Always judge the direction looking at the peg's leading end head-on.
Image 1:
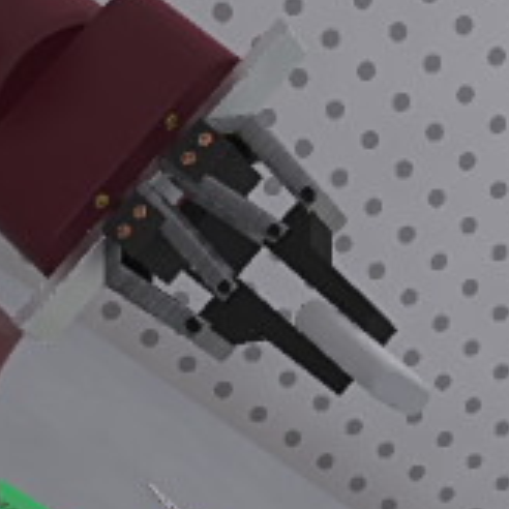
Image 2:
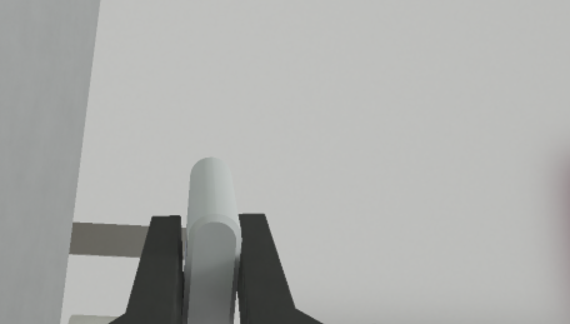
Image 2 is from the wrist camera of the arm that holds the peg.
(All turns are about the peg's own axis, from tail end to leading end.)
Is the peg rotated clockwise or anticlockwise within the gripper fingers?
anticlockwise
